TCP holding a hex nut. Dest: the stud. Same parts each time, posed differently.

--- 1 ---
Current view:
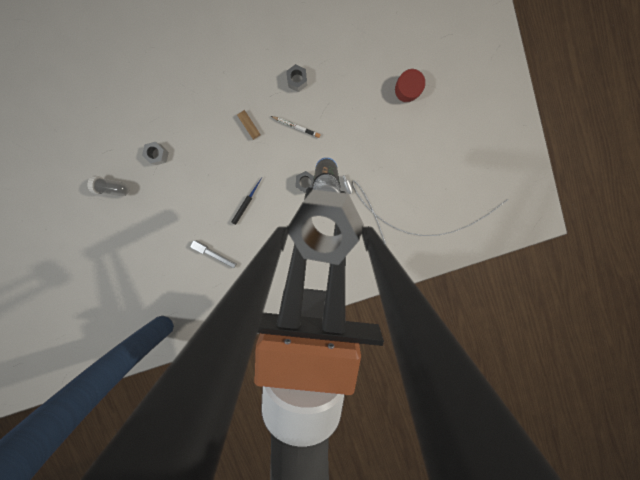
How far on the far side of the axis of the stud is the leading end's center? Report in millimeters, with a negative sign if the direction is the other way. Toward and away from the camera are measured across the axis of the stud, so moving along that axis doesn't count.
0.1
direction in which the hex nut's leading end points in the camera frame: [0.27, -0.50, 0.82]

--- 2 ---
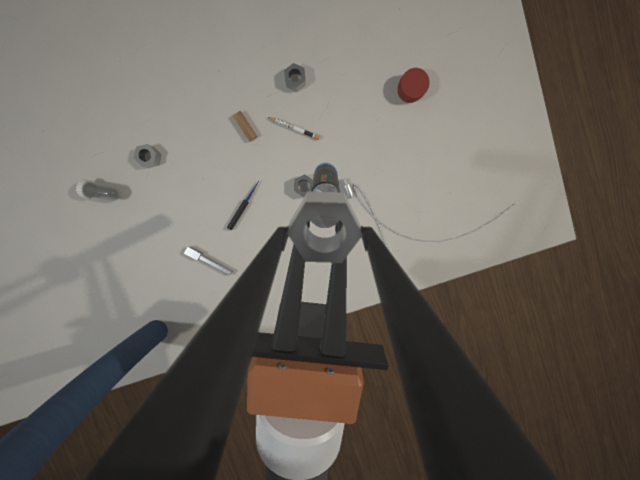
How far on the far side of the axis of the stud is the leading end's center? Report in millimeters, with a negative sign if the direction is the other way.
0.0
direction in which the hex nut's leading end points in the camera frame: [0.02, -0.45, 0.90]

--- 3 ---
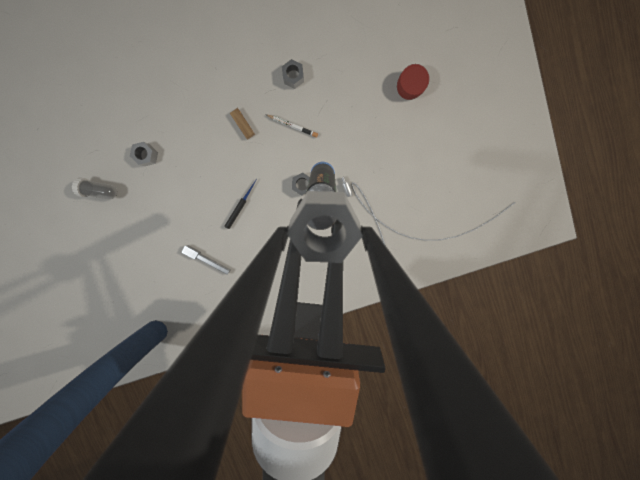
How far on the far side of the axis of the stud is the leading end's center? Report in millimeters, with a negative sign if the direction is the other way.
-0.2
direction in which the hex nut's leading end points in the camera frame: [0.02, -0.49, 0.87]

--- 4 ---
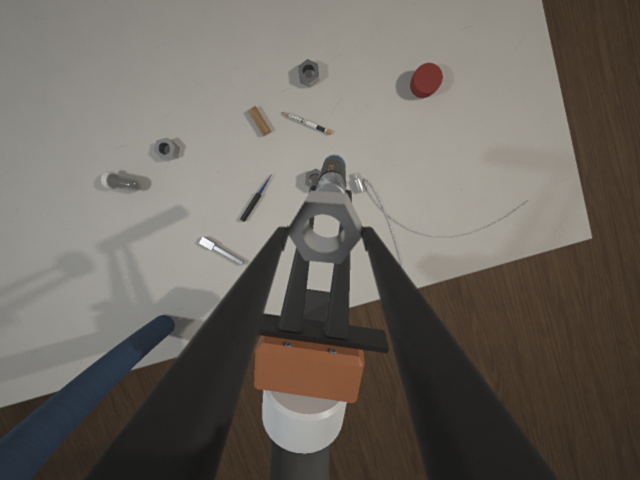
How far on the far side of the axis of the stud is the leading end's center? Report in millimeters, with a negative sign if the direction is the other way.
3.8
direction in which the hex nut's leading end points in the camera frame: [0.14, -0.46, 0.88]

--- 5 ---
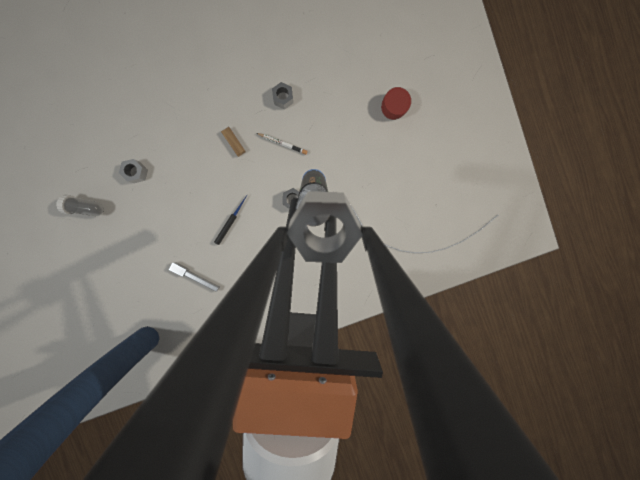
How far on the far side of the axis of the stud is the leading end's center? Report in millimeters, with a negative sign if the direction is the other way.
3.2
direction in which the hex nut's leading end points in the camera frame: [0.02, -0.45, 0.90]

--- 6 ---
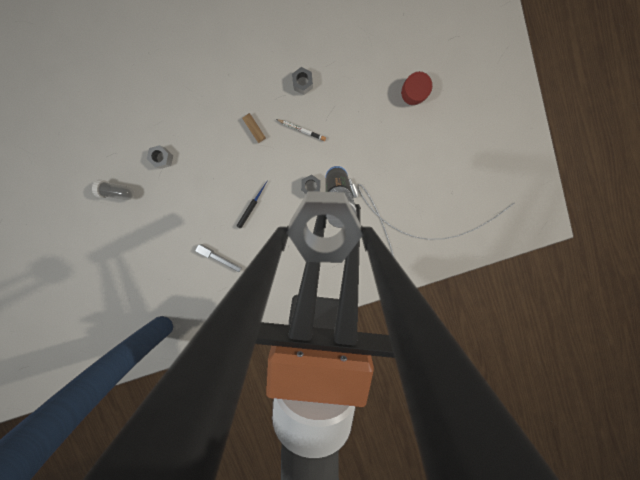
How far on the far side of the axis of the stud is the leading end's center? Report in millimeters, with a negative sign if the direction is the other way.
-7.9
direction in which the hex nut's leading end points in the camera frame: [0.02, -0.45, 0.90]

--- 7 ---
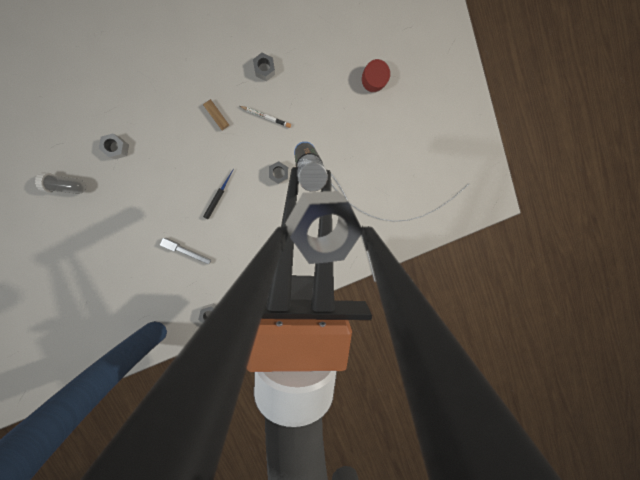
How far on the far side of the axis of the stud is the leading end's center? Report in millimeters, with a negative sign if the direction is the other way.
12.3
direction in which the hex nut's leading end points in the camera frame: [-0.24, -0.45, 0.86]

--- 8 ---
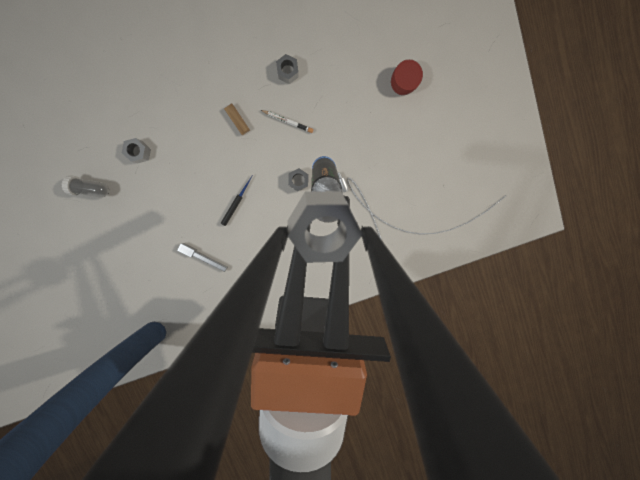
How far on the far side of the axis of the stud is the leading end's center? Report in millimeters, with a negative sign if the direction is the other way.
2.0
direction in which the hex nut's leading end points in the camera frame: [-0.11, -0.51, 0.85]
